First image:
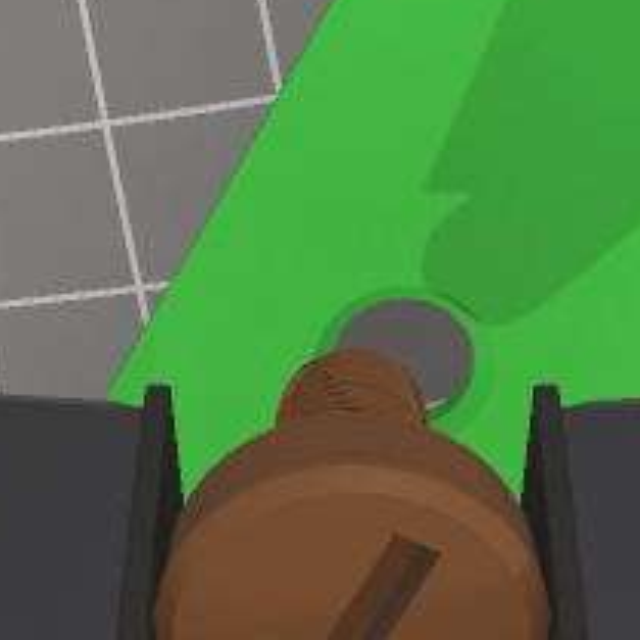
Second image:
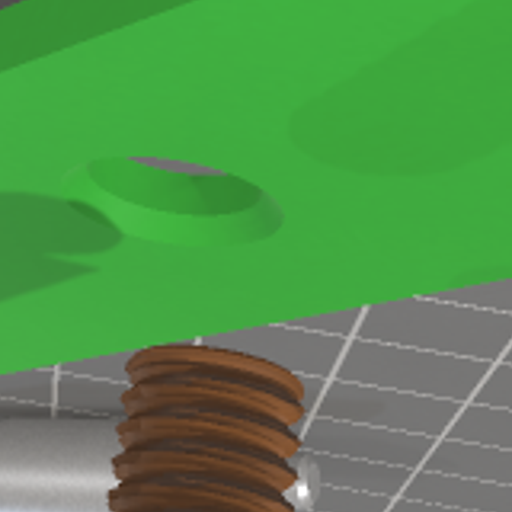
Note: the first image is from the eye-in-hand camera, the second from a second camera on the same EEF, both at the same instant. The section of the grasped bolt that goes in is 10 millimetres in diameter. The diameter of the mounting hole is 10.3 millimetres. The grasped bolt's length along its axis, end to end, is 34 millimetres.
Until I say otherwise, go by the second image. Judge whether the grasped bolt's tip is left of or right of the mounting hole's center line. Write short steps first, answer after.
Tip at (216, 371), mounting hole at (171, 203)
Gap along the axis ≈ 8.4 mm
Pushed straight in, it lands at (234, 217)
Its miss has a component of 64.4 px right
Scale that way ≈ 17.51 px/mm
Offset = 64.4 / 17.51 = 3.7 mm
Final answer: right
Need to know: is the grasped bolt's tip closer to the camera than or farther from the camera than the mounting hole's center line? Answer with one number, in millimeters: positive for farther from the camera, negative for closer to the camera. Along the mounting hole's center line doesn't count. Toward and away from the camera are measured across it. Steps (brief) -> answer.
The second image: tip at (216, 371), mounting hole at (171, 203)
The first image: tip at (351, 413), mounting hole at (404, 369)
Let g be the gap along the axis, d the offset away from the second image's camera, and s the offset to the right in the second image
s ≈ 3.7 mm
In the second image it looks 8.1 mm out along the axis: 0.94 g + 0.35 d - 0.01 s = 8.1
In the first image it looks 2.8 mm out along the axis: 0.34 g - 0.93 d + 0.12 s = 2.8
Solving: g = 8.4 mm, d = 0.6 mm
Final answer: 0.6
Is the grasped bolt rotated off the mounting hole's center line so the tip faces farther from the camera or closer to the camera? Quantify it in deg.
1° closer
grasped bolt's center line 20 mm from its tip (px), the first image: (351, 532)
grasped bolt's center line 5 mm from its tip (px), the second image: (204, 472)
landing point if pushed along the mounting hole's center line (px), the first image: (351, 372)
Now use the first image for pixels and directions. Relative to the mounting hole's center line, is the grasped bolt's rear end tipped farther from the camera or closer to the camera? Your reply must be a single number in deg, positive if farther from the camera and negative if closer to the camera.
-1
